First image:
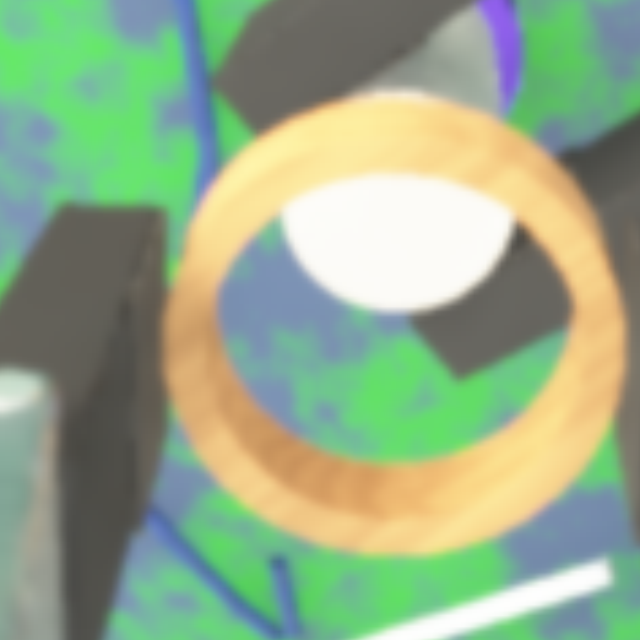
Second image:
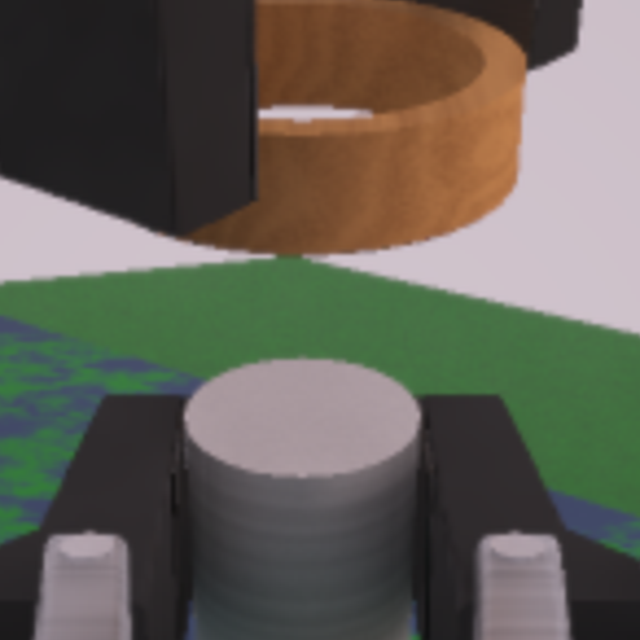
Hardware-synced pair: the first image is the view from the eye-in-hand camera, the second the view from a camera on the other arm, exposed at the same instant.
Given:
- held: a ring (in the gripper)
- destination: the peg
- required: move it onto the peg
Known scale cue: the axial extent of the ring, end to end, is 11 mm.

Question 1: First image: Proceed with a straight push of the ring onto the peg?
Yes. It's lined up and straight, so slide it straight on.
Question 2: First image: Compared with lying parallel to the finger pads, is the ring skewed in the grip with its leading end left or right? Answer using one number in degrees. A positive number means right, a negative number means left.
0
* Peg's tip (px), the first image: (398, 203)
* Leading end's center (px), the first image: (395, 305)
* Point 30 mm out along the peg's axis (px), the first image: (395, 319)
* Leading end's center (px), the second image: (302, 167)
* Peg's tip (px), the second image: (302, 413)
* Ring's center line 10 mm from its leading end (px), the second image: (302, 63)
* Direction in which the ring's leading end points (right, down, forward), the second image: [0.00, 0.85, 0.53]
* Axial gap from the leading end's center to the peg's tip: 26.9 mm
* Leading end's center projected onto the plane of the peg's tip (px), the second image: (302, 413)
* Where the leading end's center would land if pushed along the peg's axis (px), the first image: (398, 203)
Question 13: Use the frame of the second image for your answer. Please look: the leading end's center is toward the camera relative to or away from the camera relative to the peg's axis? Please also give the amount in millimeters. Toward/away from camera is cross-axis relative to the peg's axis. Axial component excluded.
0.0 mm
